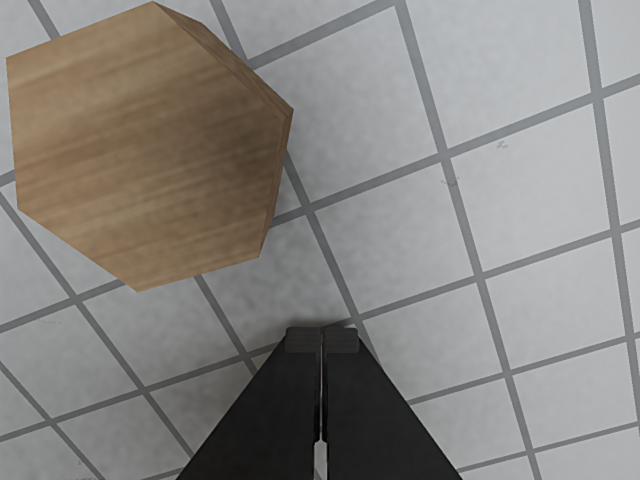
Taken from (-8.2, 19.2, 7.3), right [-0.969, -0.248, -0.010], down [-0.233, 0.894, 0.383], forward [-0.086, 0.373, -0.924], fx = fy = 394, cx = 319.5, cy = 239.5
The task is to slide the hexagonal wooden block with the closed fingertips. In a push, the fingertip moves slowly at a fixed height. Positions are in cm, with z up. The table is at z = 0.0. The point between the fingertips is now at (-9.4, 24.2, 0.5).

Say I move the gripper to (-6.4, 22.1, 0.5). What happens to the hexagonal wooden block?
It slides, and turns clockwise by about 20° (seen from above).
